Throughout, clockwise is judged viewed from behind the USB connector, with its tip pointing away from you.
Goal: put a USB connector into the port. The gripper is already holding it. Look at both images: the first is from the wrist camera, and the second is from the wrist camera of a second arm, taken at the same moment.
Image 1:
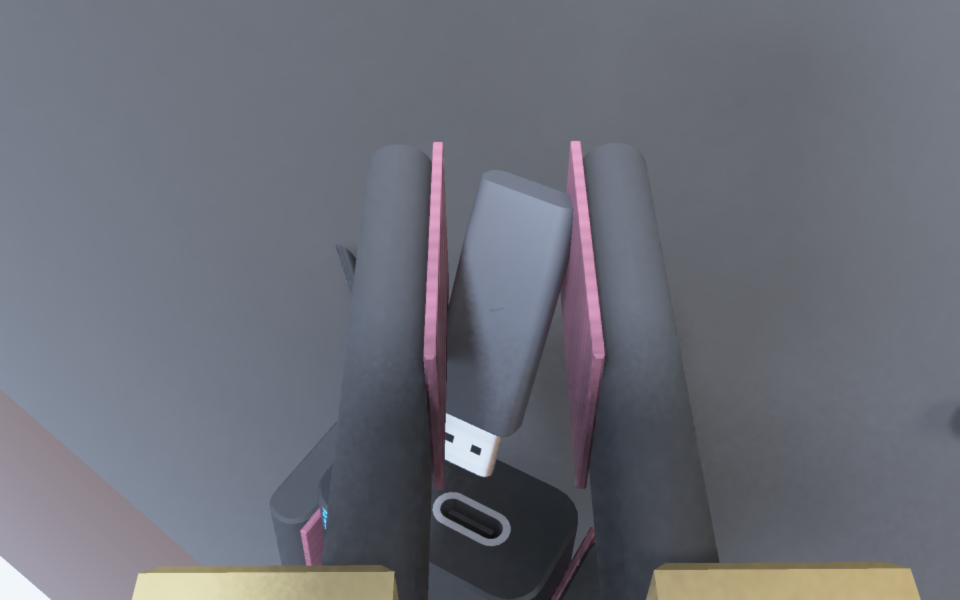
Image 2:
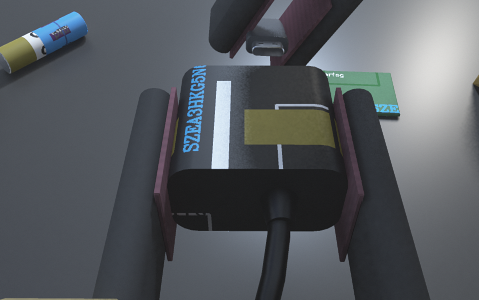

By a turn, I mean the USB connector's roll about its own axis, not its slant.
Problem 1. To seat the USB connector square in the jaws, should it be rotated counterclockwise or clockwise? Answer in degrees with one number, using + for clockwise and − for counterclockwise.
-25

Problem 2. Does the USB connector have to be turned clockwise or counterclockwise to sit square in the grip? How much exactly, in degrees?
25° counterclockwise

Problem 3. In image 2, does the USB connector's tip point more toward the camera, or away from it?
toward
